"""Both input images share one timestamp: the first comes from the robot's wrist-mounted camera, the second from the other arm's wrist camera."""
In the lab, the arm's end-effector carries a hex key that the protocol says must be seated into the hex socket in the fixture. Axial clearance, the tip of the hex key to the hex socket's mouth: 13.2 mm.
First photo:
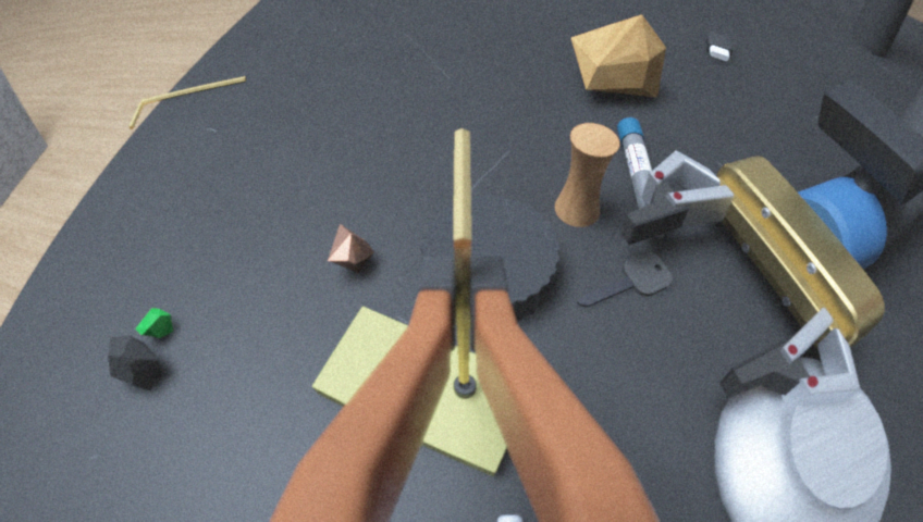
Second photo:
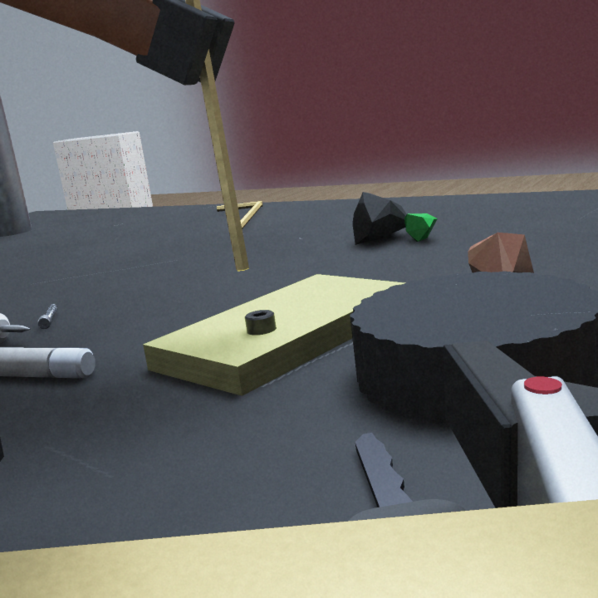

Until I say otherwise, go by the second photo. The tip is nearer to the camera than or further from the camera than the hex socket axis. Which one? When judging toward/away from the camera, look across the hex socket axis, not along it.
Further
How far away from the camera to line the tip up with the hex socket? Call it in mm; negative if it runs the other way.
-2
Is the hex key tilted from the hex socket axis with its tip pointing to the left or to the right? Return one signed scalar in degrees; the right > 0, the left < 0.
2
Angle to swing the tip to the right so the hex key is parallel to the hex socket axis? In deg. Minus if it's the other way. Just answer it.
-2
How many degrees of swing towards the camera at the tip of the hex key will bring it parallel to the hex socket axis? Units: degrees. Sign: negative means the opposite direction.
-1
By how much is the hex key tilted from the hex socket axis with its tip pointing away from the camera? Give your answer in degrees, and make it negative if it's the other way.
-1
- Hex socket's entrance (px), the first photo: (464, 383)
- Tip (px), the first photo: (463, 378)
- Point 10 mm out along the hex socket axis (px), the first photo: (465, 373)
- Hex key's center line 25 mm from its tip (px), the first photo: (463, 350)
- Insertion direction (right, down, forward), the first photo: [0.00, 0.58, 0.82]
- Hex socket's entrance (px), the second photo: (259, 313)
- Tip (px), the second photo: (242, 269)
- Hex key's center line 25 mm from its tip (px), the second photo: (226, 181)
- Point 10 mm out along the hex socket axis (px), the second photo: (254, 280)
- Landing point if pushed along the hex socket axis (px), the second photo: (249, 313)
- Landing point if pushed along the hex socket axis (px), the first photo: (463, 391)
